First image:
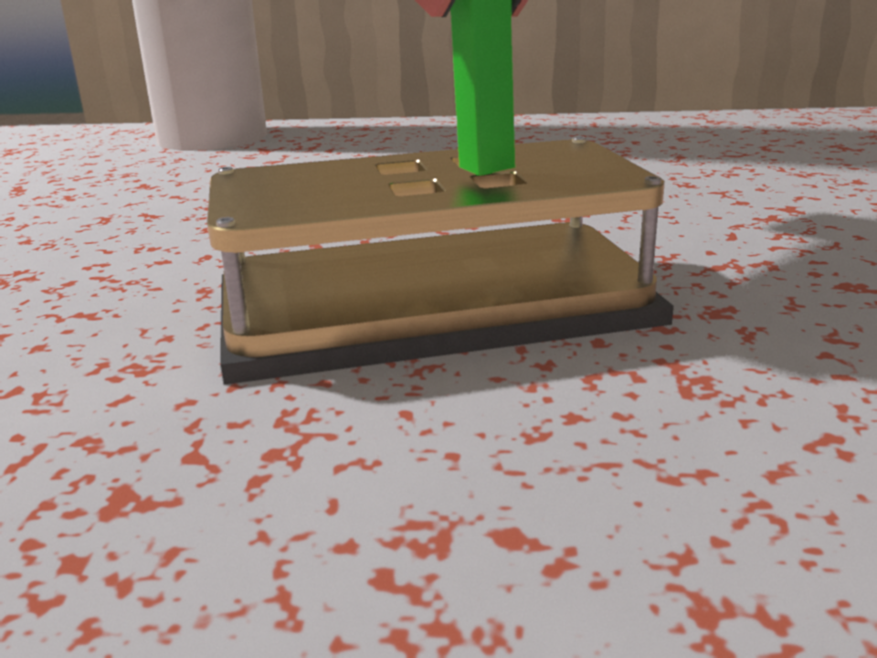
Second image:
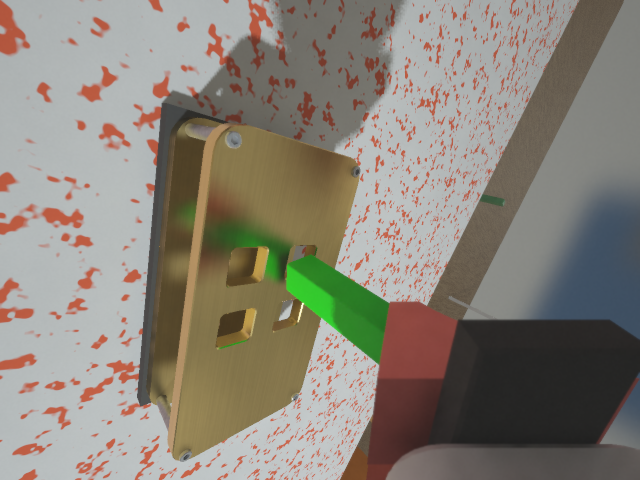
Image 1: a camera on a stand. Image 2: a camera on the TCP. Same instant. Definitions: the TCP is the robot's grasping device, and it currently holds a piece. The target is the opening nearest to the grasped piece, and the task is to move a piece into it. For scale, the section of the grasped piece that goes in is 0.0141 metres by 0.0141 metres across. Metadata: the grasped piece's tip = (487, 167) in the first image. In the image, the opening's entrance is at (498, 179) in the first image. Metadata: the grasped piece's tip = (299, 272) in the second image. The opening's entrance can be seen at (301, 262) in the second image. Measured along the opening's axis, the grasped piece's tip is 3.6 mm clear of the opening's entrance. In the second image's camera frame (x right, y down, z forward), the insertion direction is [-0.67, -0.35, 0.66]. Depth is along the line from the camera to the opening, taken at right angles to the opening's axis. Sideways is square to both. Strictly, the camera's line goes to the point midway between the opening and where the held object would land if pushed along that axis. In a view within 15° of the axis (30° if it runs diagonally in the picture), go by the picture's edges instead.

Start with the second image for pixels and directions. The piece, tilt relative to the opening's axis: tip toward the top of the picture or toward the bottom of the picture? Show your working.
Tip at (299, 272)
30 mm back along its center line: (350, 308)
If it were straight, that would be at (350, 306)
The difference has a component of 2.2 px toward the bottom of the picture
At about 2.71 px/mm, that's 2.2 / 2.71 = 0.8 mm
Its tail end leans asin(0.8 / 30) = 2° that way, so its tip points toward the top of the picture
Answer: Up
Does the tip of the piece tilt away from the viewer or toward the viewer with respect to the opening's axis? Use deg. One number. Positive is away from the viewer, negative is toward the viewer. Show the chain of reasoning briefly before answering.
If it were straight, the piece would be seen about 49° from end-on
It's seen about 51° from end-on
Its tail end leans 51 - 49 = 2° away from the viewer, so its tip points toward the viewer
Answer: -2
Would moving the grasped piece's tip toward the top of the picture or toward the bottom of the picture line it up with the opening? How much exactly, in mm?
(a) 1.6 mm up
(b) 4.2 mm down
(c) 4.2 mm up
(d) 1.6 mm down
c
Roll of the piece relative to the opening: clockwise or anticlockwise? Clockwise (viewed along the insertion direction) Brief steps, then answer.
Across its tip, its midline runs from (286, 277) to (311, 267)
Matched to the opening, that would run from (287, 273) to (310, 270)
So it's rolled about 15° anticlockwise
Answer: Anticlockwise
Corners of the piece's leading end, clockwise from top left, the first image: (457, 166), (494, 158), (517, 167), (479, 175)
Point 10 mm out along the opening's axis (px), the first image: (498, 148)
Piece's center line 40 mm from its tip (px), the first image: (481, 38)
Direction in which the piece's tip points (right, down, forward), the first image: [0.07, 0.90, 0.44]
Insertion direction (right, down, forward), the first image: [0.03, 0.91, 0.42]
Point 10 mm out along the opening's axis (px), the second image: (315, 271)
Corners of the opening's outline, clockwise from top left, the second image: (291, 246), (317, 245), (309, 275), (284, 279)
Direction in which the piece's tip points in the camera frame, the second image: [-0.67, -0.39, 0.64]
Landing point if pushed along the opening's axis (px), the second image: (294, 268)
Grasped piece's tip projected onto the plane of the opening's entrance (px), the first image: (487, 177)
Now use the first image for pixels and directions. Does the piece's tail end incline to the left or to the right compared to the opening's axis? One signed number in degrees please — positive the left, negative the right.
2
